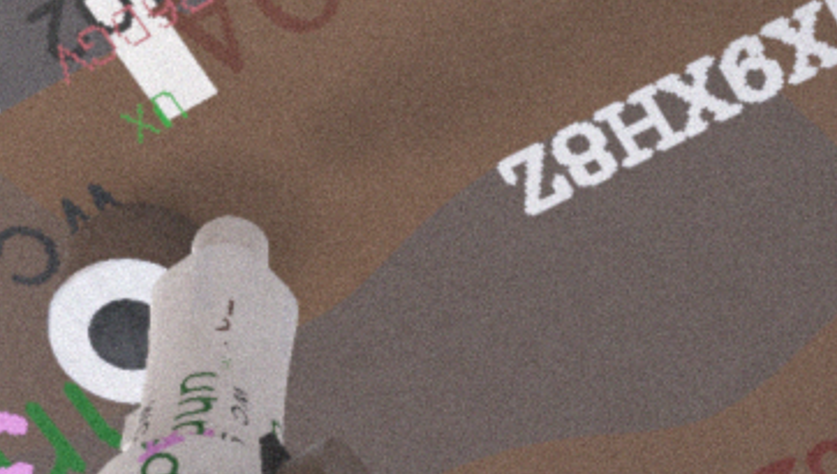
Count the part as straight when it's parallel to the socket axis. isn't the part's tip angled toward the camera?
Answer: yes

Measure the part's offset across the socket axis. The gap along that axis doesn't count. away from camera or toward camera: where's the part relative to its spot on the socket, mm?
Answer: toward camera, 14 mm

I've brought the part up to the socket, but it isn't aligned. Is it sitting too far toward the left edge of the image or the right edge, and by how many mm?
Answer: The right edge, 9 mm
